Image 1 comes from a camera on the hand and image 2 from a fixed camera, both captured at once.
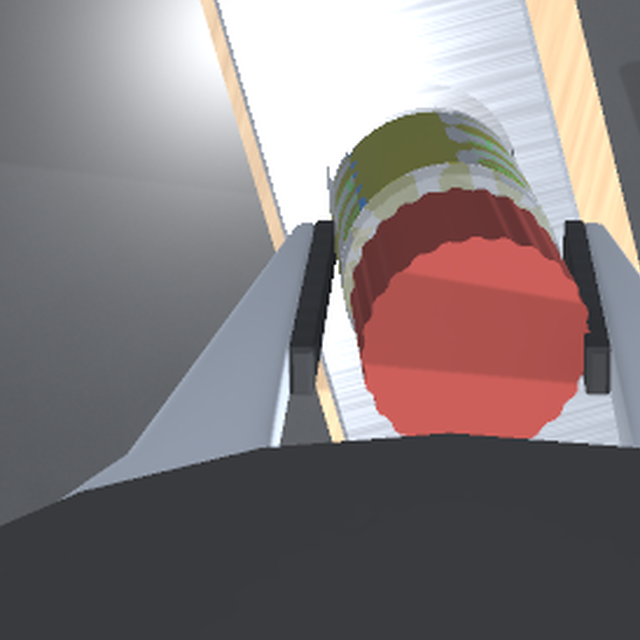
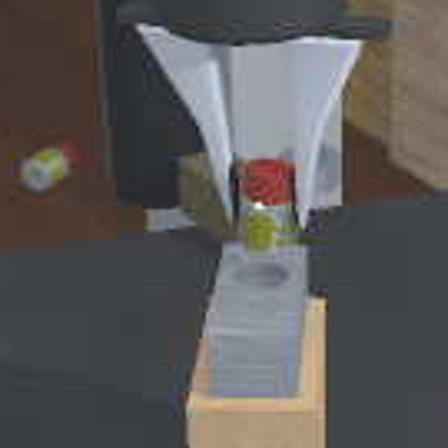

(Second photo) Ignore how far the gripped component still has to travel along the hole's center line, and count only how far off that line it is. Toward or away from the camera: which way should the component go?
Toward the camera

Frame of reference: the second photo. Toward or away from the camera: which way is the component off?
Away from the camera

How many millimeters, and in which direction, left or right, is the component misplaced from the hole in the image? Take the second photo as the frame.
1 mm, right

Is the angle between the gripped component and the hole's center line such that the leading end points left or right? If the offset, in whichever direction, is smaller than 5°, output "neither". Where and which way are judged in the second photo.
left

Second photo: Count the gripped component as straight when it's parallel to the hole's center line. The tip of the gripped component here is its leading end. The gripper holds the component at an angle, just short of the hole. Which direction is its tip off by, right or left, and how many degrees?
Left, 6.2 degrees
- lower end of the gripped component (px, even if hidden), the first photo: [424, 194]
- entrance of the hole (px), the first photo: [421, 174]
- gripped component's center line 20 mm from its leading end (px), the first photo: [449, 267]
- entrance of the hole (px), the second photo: [261, 275]
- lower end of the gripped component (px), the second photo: [262, 247]
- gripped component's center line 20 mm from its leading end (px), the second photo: [266, 205]
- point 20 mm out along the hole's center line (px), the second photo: [260, 234]
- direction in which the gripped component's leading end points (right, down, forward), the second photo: [-0.14, 0.87, 0.47]
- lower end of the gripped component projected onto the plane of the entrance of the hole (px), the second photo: [263, 272]
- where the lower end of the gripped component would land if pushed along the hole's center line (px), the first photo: [421, 153]
